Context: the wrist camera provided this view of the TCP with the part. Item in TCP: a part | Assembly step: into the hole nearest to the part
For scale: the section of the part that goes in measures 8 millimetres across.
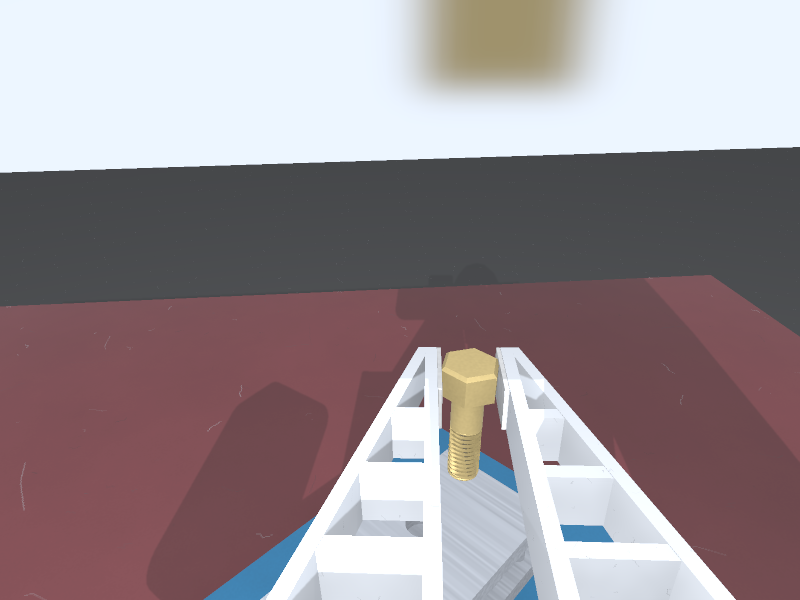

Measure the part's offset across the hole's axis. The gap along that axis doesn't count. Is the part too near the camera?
Yes

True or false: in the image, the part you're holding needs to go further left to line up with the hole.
True

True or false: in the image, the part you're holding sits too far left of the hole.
False

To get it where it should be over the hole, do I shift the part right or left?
left
